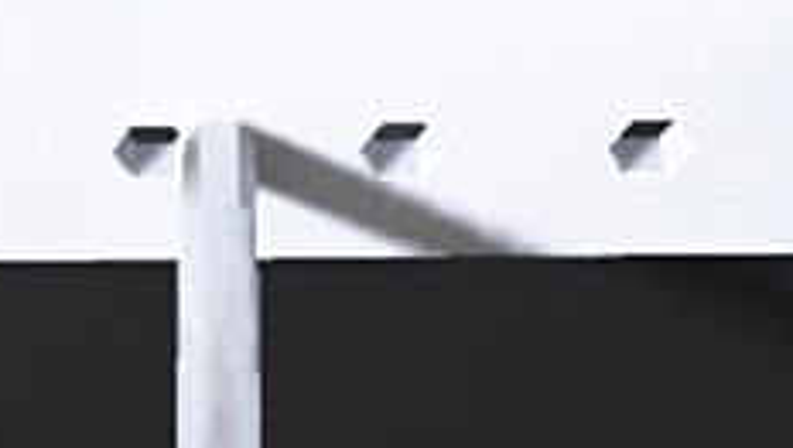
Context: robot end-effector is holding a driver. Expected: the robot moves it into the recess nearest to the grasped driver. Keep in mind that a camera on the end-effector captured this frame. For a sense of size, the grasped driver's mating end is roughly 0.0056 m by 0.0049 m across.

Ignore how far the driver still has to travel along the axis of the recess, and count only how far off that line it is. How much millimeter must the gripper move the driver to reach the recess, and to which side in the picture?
5 mm to the left

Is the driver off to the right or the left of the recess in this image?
The right

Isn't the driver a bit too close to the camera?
Yes

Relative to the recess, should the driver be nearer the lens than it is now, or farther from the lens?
Farther
